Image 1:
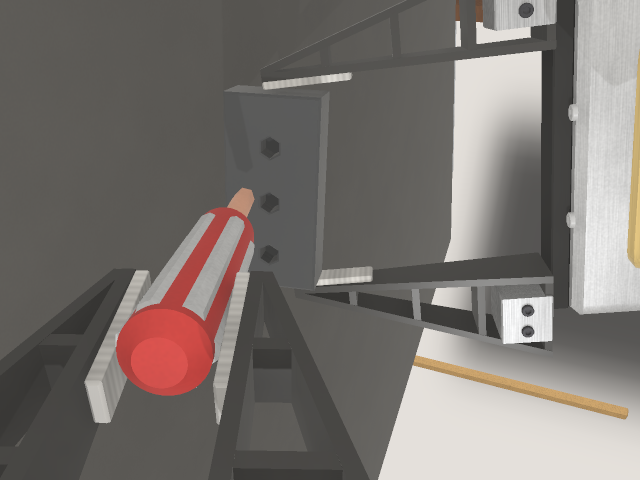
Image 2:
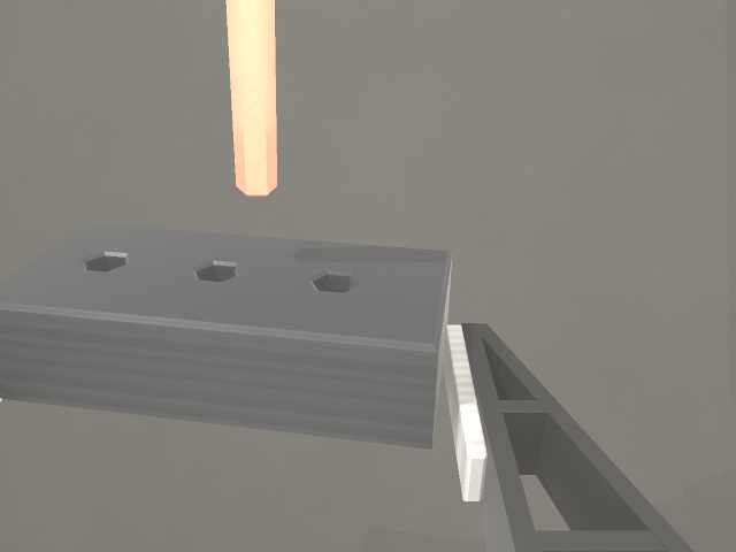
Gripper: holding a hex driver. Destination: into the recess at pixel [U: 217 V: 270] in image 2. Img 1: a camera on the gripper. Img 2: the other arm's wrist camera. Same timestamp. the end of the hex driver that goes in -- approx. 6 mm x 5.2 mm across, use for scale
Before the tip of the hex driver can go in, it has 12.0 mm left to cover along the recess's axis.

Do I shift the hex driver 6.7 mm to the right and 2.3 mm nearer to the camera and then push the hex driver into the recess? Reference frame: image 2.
Not yet. That move goes the wrong way. Tilt the hex driver's tail end 11 degrees further from the camera, pivoting on its leading end. Turn it 17 degrees clockwise, as seen from its tail end. Shift the hex driver 6.7 mm to the left and 2.3 mm nearer to the camera. Then guide it straight in.

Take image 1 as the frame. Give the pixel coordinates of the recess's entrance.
(269, 203)

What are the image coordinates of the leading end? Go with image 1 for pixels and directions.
(244, 196)

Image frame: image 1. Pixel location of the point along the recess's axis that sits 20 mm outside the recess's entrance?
(252, 223)

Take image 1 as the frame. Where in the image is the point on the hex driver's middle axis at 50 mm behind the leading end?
(219, 246)

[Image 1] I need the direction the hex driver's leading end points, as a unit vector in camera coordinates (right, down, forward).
[0.00, -0.29, 0.96]

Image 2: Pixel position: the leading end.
(256, 188)

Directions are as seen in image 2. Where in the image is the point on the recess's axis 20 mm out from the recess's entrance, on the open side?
(205, 140)

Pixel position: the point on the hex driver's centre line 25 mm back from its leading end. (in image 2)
(250, 15)

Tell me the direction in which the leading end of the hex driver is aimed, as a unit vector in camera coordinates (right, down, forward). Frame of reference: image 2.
[-0.06, 0.80, 0.59]

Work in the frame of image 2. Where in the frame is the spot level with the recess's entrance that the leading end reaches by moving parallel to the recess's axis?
(261, 261)

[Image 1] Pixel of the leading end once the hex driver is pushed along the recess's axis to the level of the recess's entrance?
(255, 185)

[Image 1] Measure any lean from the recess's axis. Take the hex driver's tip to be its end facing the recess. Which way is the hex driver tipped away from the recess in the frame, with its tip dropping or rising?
dropping

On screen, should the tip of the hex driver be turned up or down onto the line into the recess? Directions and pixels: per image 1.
up
